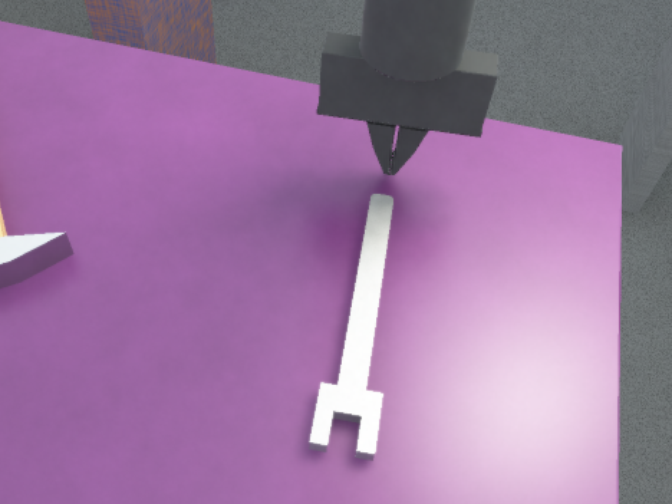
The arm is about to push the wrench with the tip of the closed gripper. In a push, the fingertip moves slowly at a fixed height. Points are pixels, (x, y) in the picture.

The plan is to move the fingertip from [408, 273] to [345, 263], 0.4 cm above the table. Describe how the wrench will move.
It slides, and turns counterclockwise by about 20° (seen from above).
